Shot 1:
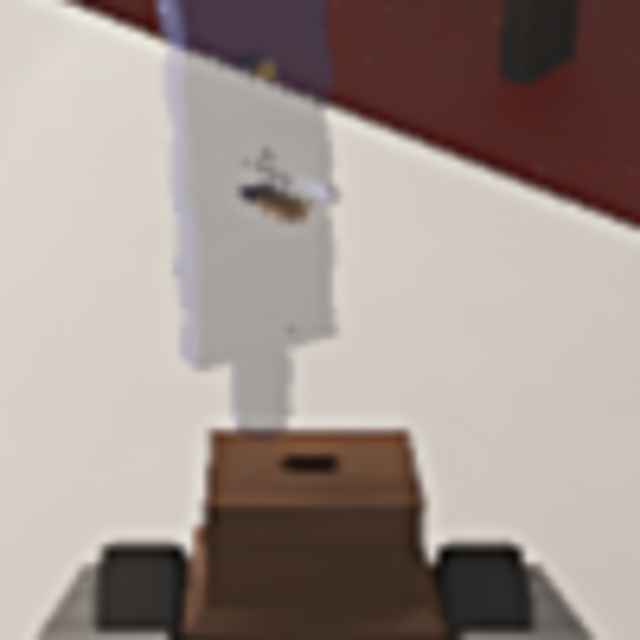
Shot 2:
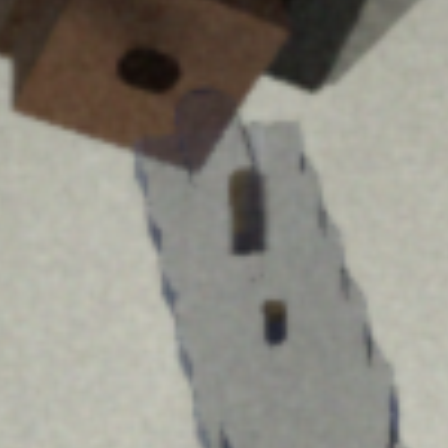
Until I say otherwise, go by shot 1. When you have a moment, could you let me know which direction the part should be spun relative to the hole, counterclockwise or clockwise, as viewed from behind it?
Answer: Clockwise
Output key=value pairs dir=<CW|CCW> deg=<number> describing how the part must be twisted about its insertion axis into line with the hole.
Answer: dir=CW deg=29
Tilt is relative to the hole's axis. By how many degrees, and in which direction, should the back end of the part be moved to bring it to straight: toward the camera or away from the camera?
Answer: 5°, away from the camera
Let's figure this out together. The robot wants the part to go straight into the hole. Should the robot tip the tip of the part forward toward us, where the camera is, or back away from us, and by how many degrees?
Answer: Forward toward us, 5 degrees.
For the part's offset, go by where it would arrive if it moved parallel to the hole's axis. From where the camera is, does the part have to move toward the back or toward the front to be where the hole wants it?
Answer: back
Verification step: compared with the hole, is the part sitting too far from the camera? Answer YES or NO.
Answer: NO
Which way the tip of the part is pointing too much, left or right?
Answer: It points too much to the right.
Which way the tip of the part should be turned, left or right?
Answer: It should be turned to the left.
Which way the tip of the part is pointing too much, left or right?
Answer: It points too much to the right.
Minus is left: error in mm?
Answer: -4 mm
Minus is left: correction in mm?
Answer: 4 mm
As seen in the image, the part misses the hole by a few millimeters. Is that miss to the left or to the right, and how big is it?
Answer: To the left, 4 mm
